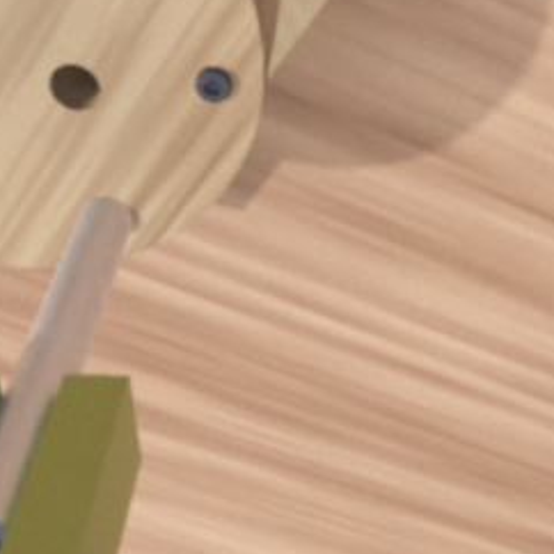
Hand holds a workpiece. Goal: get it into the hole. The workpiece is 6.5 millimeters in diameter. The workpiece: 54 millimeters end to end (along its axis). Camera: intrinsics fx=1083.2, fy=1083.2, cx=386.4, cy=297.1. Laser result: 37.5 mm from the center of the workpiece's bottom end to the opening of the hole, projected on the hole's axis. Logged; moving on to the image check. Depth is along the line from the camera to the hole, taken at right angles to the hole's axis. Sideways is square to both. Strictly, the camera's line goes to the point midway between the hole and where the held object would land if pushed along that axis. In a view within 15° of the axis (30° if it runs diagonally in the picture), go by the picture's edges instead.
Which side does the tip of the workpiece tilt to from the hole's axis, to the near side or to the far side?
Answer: Far side
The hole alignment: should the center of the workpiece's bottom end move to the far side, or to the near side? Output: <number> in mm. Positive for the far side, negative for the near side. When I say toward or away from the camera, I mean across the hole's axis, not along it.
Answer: 6.2
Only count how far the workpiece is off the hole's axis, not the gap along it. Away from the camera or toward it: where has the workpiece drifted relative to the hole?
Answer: Toward it
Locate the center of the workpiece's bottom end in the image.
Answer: [107, 218]
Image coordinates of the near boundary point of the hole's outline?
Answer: [83, 67]
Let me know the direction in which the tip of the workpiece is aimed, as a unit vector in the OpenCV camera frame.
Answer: [-0.01, -0.58, 0.82]
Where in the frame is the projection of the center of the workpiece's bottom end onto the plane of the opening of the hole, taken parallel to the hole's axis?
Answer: [156, 87]
